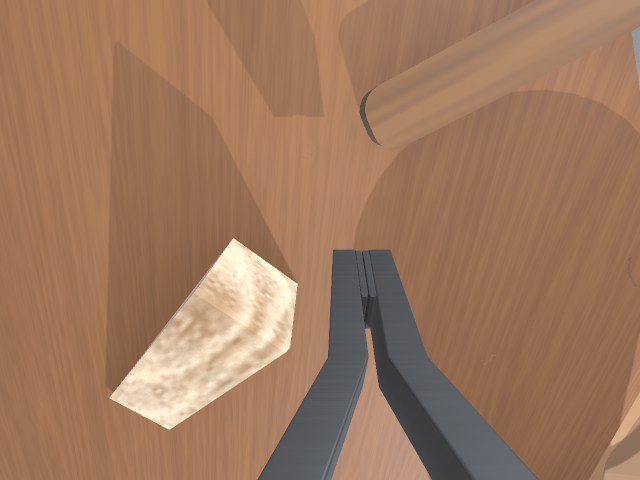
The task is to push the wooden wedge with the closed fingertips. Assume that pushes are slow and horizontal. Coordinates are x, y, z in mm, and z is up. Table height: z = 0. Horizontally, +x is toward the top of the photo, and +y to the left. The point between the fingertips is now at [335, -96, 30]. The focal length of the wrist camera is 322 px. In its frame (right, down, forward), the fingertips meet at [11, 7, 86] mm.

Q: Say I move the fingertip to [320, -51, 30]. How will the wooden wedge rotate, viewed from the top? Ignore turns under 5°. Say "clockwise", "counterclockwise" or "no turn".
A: counterclockwise

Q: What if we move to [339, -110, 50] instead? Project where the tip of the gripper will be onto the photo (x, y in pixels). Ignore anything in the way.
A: [441, 291]

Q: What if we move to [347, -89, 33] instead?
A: [336, 228]

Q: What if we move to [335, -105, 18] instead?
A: [382, 250]

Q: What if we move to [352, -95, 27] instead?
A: [358, 204]
